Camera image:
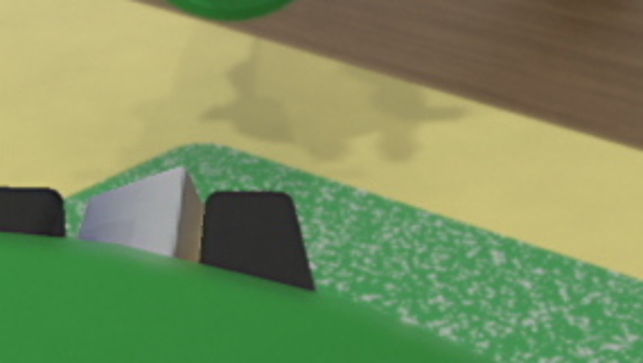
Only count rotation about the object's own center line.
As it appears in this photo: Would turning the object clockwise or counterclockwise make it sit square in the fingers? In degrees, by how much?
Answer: 22° clockwise
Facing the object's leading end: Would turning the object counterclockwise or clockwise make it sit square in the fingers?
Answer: Counterclockwise
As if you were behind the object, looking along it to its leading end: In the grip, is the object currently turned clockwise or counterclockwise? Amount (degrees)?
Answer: 22° counterclockwise
